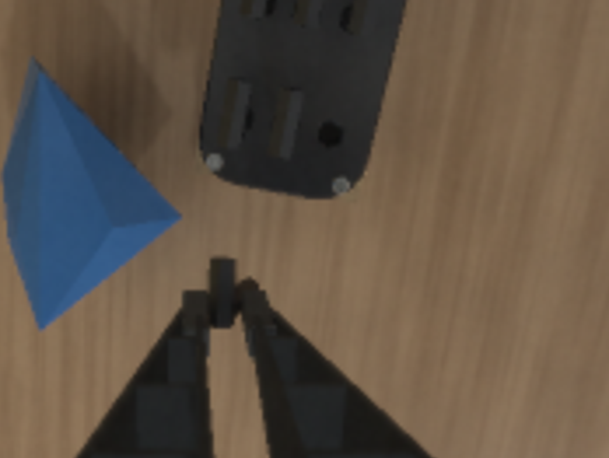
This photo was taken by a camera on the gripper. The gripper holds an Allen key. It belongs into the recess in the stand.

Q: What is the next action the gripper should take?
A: Tilt the Allen key's back end 6.9° right and 9.8° down in the image, pivoting on its tip. Twist it 9.2° clockwise, as seen from its back end. Move the Allen key 18.5 mm right and 37.8 mm up in the image. Then guide it straight in.
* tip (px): [249, 288]
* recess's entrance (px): [329, 134]
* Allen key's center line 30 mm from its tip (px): [224, 309]
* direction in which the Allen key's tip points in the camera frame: [0.26, -0.14, 0.96]
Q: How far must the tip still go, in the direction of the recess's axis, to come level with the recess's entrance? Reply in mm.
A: Can't tell exactly from nearly end-on: probably 0 to 18 mm. A side view would help.
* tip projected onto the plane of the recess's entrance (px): [252, 273]
